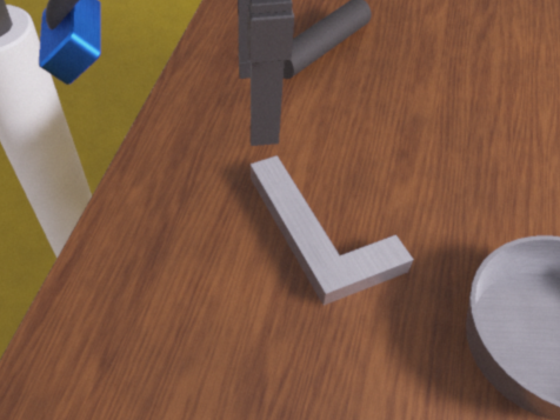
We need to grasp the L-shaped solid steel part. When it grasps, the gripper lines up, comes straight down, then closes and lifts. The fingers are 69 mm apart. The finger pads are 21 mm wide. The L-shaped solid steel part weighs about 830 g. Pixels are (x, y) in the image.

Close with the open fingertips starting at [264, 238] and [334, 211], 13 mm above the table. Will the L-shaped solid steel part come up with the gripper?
Yes.
